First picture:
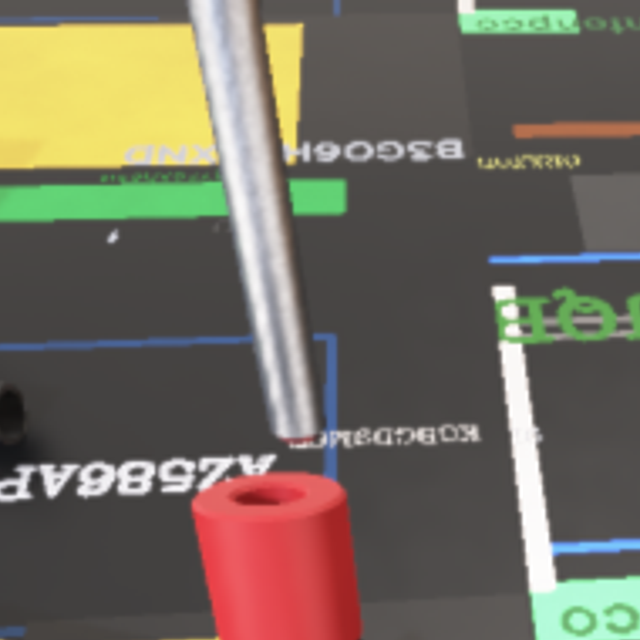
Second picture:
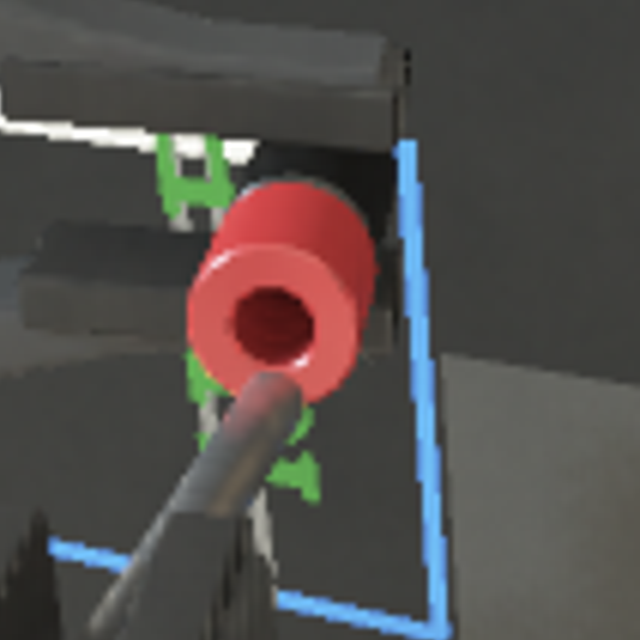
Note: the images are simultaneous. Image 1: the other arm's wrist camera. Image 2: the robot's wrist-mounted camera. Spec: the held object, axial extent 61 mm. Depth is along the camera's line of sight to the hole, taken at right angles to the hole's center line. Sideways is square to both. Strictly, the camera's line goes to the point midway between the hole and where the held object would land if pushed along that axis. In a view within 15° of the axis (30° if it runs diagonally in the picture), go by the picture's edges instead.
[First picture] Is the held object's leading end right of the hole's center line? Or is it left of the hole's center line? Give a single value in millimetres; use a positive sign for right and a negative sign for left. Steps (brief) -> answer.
Tip at [300, 437], hole at [269, 493]
Gap along the axis ≈ 4.8 mm
Pushed straight in, it lands at [308, 490]
Its miss has a component of 38.8 px right
Scale that way ≈ 11.12 px/mm
Offset = 38.8 / 11.12 = 3.5 mm
Answer: 3.5

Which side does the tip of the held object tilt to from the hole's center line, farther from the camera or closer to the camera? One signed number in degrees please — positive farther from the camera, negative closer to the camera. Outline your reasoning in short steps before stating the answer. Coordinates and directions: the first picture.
If it were straight, the held object would be seen about 76° from end-on
It's seen about 69° from end-on
Its tail end leans 76 - 69 = 7° closer to the camera, so its tip points farther from the camera
Answer: 7

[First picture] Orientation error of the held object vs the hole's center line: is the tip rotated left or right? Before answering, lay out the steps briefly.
Tip at [300, 437]
30 mm back along its center line: [227, 19]
If it were straight, that would be at [241, 19]
The difference has a component of 15.4 px left
At about 14.28 px/mm, that's 15.4 / 14.28 = 1.1 mm
Its tail end leans asin(1.1 / 30) = 2° that way, so its tip points right
Answer: right
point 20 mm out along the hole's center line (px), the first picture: [229, 247]
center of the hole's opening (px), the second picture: [273, 329]
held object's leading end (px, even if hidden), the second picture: [277, 396]
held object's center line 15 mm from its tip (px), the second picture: [224, 482]
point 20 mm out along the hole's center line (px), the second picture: [235, 443]
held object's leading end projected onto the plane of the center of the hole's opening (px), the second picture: [284, 370]

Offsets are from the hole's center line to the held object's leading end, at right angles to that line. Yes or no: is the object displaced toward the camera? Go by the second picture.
No
